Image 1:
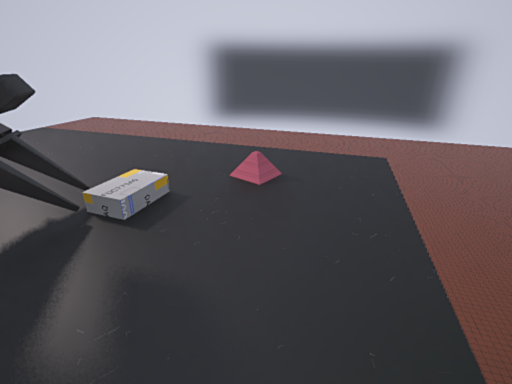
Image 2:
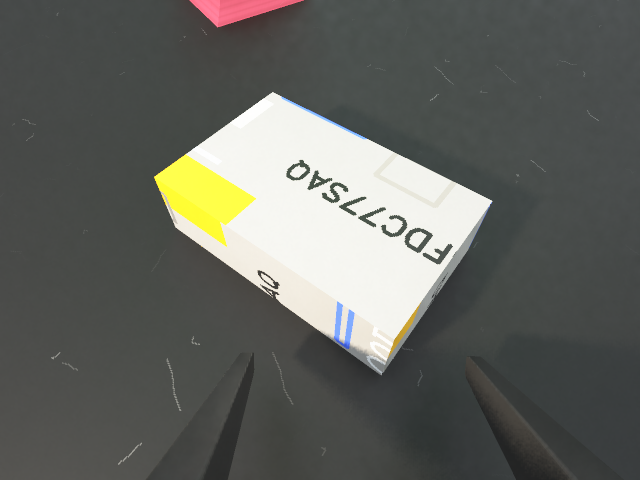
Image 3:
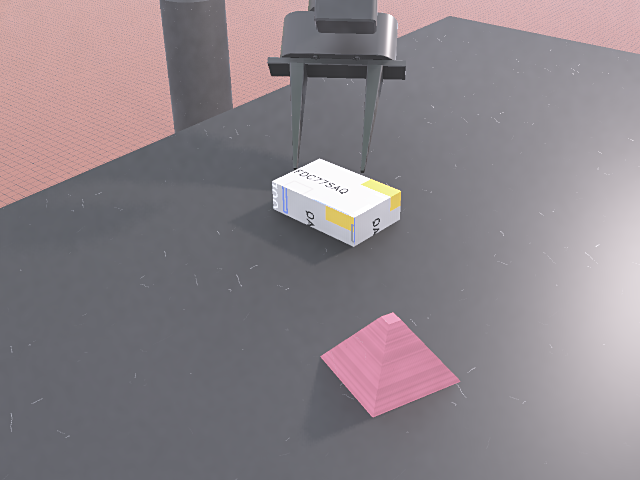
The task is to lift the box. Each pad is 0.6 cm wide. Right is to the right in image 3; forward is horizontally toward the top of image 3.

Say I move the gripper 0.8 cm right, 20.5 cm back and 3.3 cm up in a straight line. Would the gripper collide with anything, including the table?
Yes.
